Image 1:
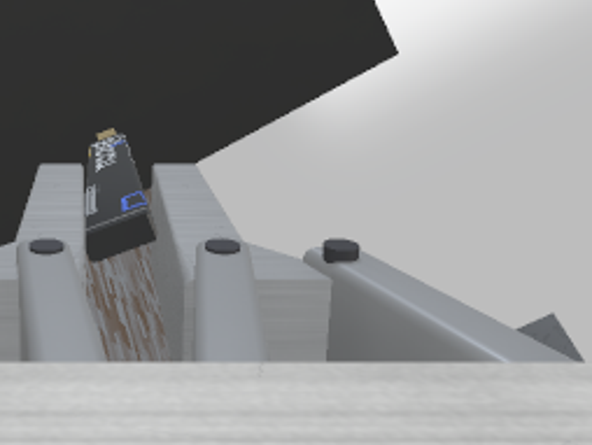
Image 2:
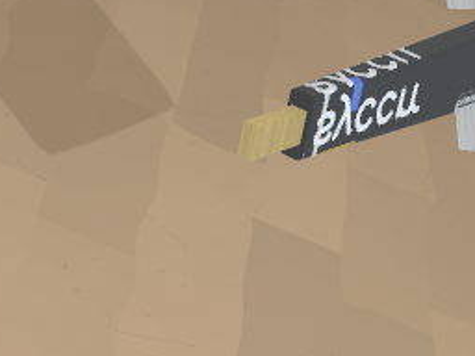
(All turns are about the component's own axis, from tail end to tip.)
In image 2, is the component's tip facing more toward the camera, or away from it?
toward
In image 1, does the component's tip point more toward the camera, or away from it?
away
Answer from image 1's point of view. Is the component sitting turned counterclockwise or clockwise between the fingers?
counterclockwise
